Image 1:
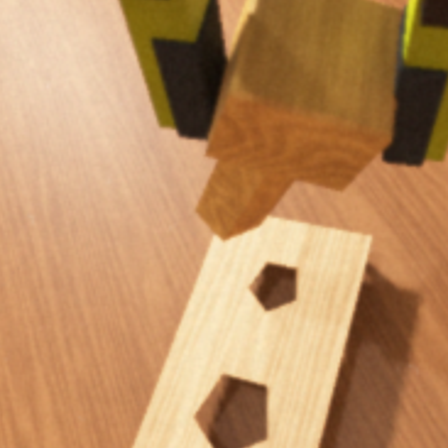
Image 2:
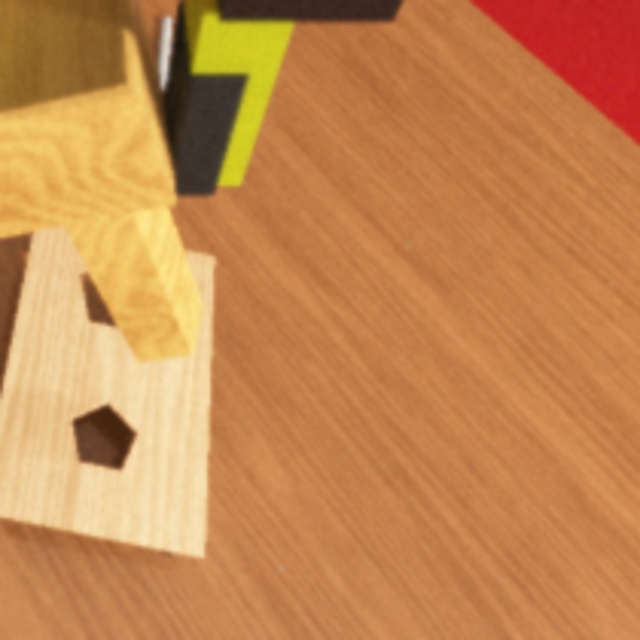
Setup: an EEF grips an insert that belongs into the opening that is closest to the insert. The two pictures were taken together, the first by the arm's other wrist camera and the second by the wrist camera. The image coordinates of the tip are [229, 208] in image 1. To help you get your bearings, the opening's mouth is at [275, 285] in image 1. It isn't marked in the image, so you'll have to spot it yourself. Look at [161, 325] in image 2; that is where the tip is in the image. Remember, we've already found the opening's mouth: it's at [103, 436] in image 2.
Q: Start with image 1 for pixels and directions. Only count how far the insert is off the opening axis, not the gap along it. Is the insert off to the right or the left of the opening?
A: It's off to the right.
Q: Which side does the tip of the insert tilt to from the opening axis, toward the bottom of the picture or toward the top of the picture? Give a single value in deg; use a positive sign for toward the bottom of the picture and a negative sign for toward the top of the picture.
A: -7
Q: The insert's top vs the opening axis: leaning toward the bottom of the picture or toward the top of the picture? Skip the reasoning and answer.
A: Down
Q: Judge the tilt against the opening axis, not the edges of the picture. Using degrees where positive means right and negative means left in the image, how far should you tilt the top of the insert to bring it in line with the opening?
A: -28°
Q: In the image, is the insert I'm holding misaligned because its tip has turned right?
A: No
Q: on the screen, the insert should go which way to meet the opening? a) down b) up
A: b
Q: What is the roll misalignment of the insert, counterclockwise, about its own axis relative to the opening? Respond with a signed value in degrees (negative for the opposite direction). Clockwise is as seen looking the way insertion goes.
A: 9
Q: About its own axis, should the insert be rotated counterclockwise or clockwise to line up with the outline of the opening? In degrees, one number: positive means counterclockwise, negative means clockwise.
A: -9
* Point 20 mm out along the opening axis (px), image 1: [263, 268]
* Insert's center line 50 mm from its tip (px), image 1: [267, 145]
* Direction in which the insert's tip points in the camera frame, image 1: [-0.29, 0.41, 0.86]
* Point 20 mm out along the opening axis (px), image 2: [119, 414]
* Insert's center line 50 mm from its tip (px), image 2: [108, 208]
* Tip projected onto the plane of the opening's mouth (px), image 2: [92, 429]
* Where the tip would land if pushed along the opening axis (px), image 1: [282, 291]
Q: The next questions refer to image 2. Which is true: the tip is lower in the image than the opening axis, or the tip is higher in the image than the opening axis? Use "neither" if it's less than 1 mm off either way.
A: Higher
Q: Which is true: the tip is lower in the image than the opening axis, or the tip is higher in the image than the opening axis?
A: Higher
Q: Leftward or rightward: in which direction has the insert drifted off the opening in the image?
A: Leftward
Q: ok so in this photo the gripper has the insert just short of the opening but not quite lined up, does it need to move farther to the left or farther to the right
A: farther to the right
